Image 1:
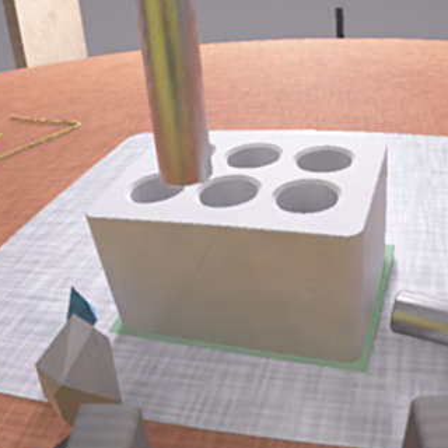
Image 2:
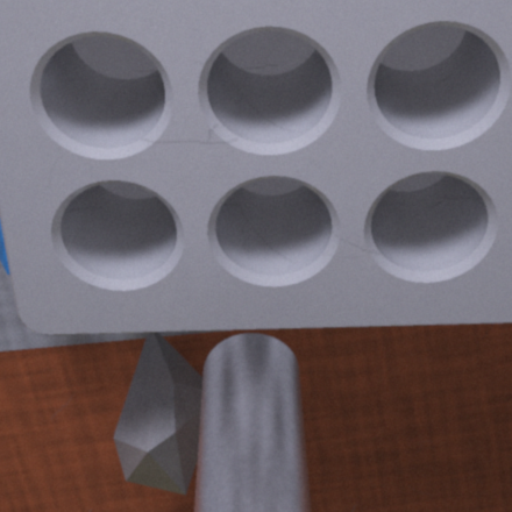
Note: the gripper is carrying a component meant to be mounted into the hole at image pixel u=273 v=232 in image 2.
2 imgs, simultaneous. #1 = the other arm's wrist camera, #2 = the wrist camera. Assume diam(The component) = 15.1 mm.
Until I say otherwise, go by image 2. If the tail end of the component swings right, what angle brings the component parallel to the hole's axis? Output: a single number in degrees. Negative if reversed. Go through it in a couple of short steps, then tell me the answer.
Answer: Tip at (251, 370)
20 mm back along its center line: (252, 461)
If it were straight, that would be at (250, 471)
The difference has a component of 1.7 px right
At about 7.22 px/mm, that's 1.7 / 7.22 = 0.2 mm
Its tail end leans asin(0.2 / 20) = 1° that way, so its tip points left
So: -1
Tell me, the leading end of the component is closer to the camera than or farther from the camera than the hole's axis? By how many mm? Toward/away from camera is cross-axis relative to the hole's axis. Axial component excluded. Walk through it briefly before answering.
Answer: Image 2: tip at (251, 370), hole at (273, 232)
Image 1: tip at (186, 177), hole at (227, 190)
Let g be the gap along the axis, d the offset away from image 2's camera, and s the offset to the right in image 2
s ≈ -3.8 mm
In image 2 it looks 21.4 mm out along the axis: 0.57 g + 0.82 d + 0.02 s = 21.4
In image 1 it looks 5.3 mm out along the axis: 0.88 g - 0.42 d - 0.21 s = 5.3
Solving: g = 13.2 mm, d = 17.0 mm
So: Farther, 17.0 mm
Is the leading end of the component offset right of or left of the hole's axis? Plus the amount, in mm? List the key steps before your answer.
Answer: Tip at (251, 370), hole at (273, 232)
Gap along the axis ≈ 13.3 mm
Pushed straight in, it lands at (251, 315)
Its miss has a component of 23.0 px left
Scale that way ≈ 6.03 px/mm
Offset = 23.0 / 6.03 = 3.8 mm
So: Left, 3.8 mm
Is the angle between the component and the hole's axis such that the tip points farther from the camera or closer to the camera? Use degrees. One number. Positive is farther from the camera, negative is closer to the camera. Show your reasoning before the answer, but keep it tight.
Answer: Tip at (251, 370)
20 mm back along its center line: (252, 461)
If it were straight, that would be at (250, 471)
The difference has a component of 10.0 px closer to the camera
At about 5.23 px/mm, that's 10.0 / 5.23 = 1.9 mm
Its tail end leans asin(1.9 / 20) = 5° that way, so its tip points farther from the camera
So: 5
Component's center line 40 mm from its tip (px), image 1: (169, 36)
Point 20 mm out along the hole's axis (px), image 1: (218, 131)
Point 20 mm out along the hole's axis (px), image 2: (276, 312)
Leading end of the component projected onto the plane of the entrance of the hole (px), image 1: (194, 217)
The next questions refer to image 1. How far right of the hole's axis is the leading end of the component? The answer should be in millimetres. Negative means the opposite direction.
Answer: -11.3
